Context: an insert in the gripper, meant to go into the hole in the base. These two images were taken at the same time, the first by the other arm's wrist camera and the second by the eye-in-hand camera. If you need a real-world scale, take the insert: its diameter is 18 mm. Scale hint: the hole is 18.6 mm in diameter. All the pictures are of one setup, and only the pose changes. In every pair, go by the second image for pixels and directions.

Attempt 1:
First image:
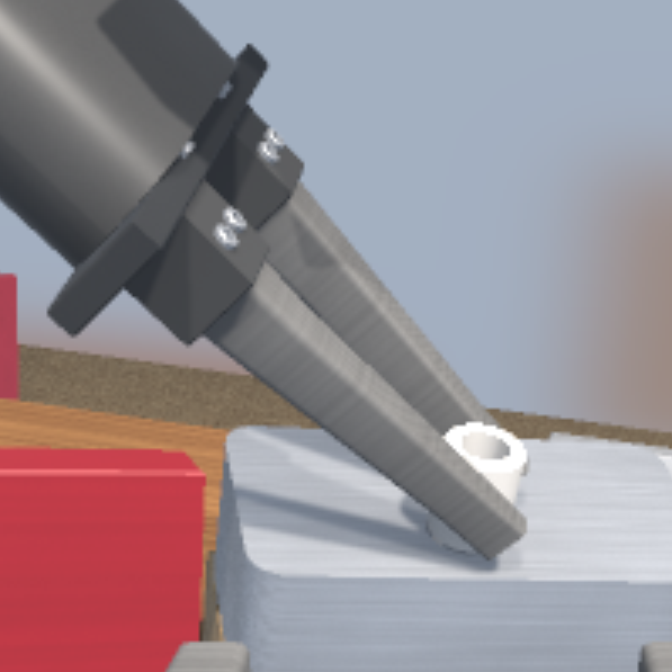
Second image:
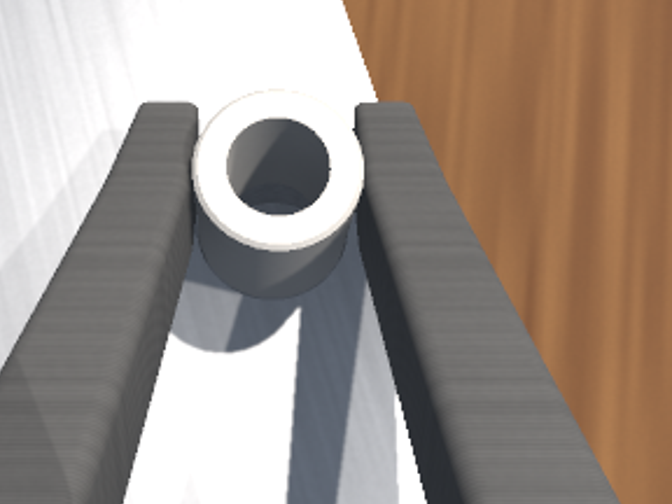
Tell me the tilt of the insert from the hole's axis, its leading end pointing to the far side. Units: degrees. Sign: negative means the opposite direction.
0

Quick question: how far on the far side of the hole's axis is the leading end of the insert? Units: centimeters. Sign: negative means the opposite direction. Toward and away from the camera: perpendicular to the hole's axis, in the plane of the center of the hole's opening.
-0.02

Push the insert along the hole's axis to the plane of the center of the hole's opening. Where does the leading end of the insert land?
[272, 228]

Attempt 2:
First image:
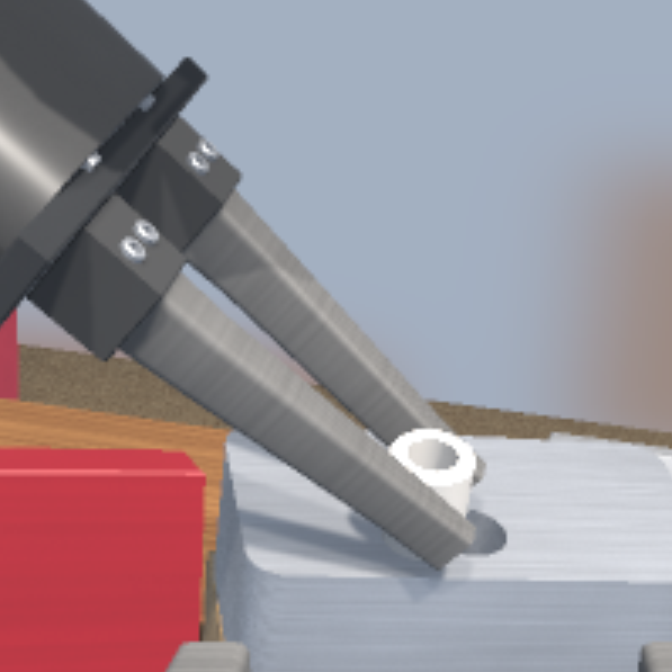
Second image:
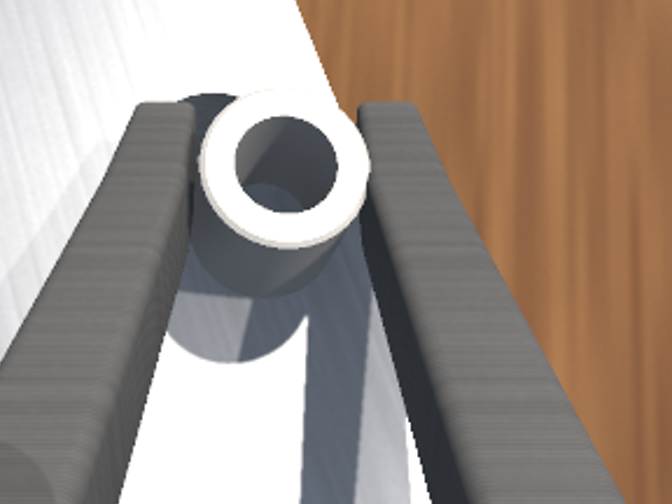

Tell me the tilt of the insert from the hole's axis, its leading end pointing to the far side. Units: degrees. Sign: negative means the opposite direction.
4

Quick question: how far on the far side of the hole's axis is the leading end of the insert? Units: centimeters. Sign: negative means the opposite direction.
-1.03

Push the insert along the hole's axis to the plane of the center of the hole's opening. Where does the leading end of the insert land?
[263, 229]

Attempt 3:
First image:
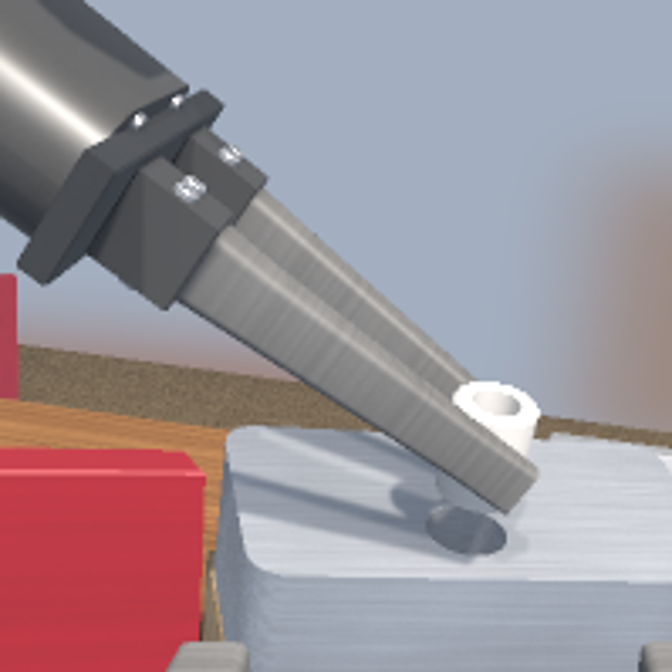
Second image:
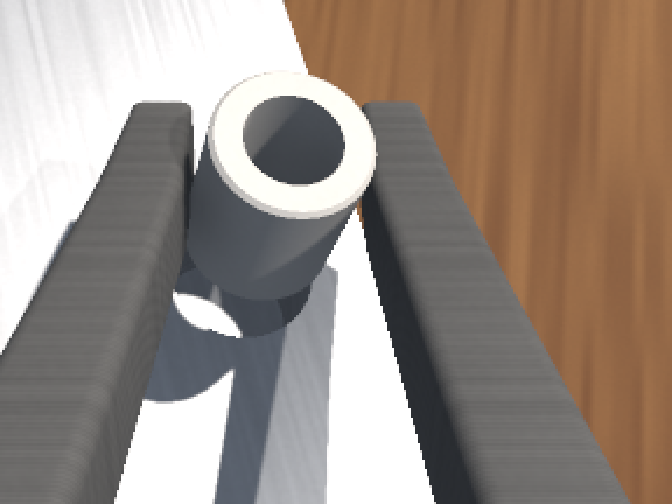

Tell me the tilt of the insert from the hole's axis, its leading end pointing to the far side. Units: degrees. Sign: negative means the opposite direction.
0

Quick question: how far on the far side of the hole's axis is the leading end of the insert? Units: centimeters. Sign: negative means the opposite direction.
0.00

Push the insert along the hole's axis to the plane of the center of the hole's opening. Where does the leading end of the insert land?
[242, 269]

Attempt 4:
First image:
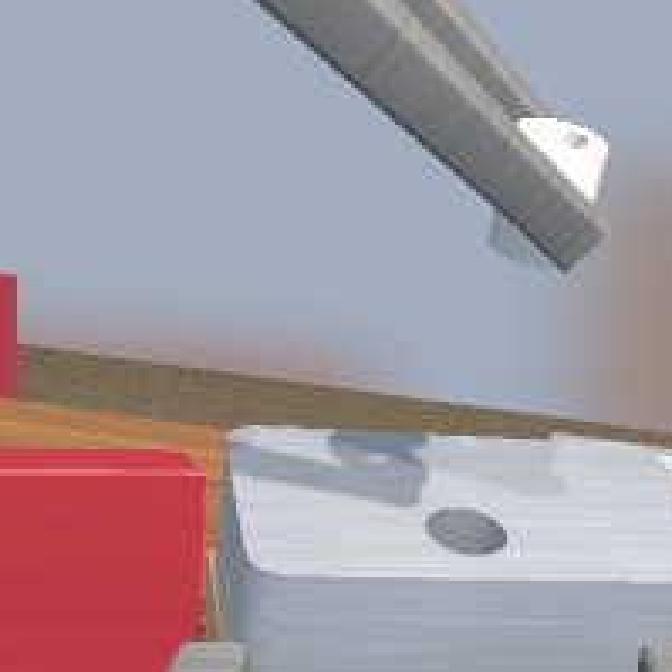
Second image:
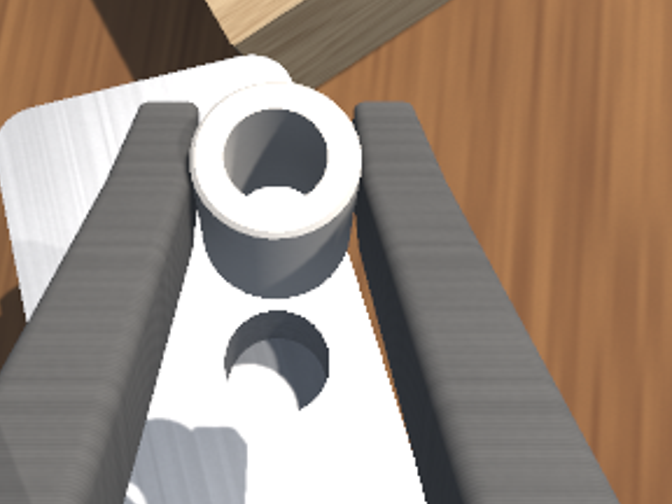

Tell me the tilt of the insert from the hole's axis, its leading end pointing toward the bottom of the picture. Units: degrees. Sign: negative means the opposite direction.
0

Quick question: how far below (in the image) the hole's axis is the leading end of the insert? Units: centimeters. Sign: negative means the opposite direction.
0.00

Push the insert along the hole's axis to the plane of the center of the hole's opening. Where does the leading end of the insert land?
[277, 361]

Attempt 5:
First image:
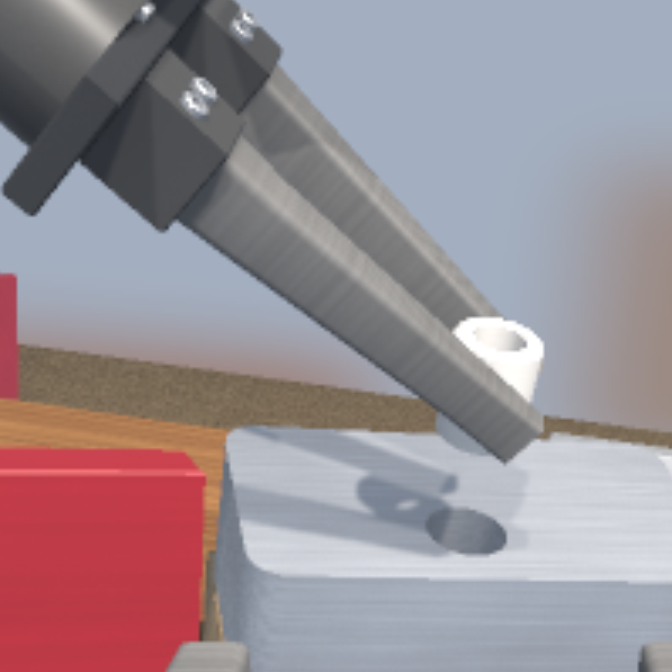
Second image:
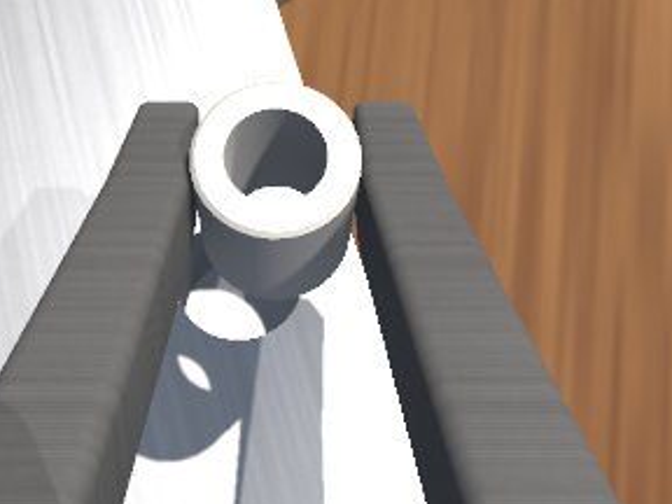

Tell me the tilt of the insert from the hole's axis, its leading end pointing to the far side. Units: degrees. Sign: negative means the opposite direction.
0

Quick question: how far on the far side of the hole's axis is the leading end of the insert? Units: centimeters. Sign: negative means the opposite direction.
-0.32

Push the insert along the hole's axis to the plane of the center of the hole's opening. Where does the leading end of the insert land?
[276, 296]
